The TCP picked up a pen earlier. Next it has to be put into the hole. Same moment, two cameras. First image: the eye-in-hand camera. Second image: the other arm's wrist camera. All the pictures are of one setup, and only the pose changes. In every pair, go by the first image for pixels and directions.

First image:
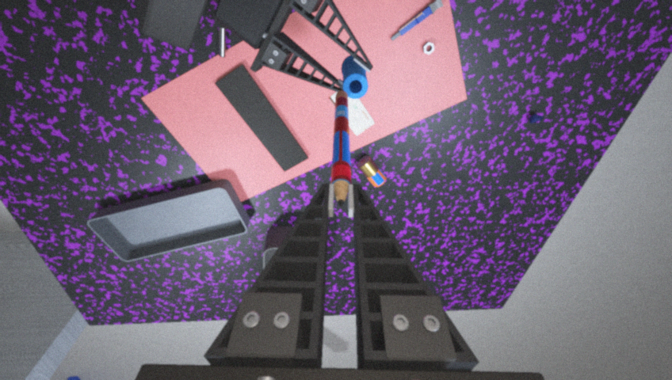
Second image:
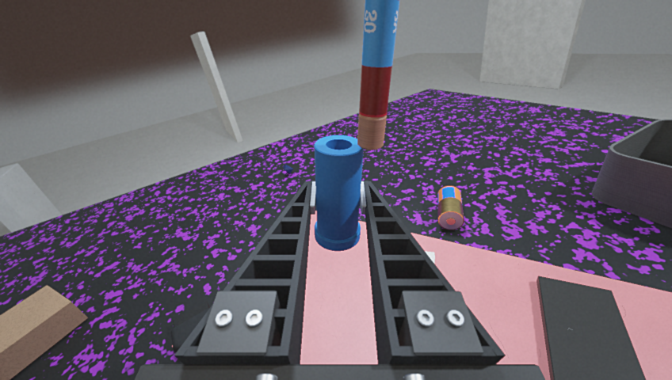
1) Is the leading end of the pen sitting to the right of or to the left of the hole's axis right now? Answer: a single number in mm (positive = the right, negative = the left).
-12.0
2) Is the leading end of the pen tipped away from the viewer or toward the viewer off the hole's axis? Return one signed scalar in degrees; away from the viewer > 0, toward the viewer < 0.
0.0

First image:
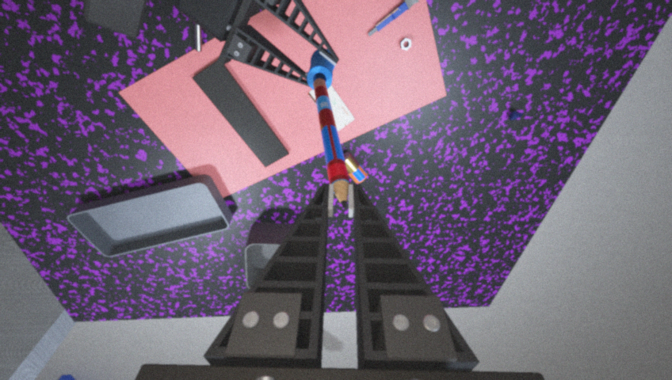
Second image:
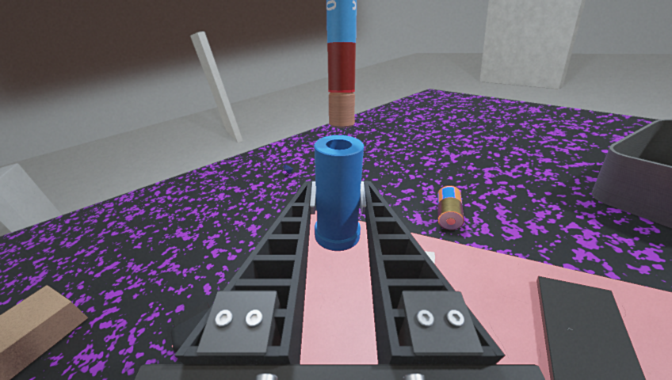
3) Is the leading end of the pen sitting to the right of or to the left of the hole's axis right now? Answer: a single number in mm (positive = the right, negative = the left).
0.6
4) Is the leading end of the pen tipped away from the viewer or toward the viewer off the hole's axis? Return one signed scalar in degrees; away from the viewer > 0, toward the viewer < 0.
-2.9

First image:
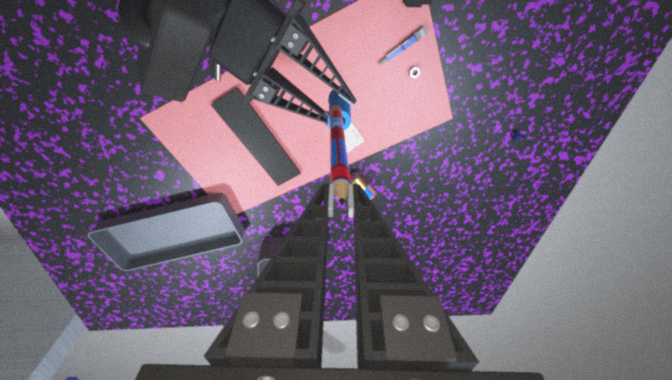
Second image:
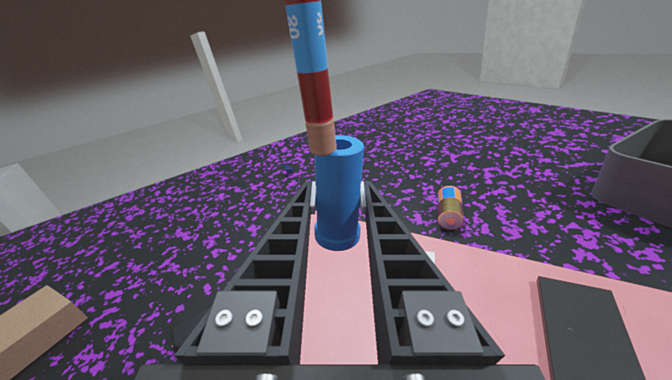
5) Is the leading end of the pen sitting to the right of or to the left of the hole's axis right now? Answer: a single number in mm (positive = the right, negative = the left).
-3.6
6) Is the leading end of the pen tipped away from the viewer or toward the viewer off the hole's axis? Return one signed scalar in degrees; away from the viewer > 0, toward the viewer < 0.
6.2
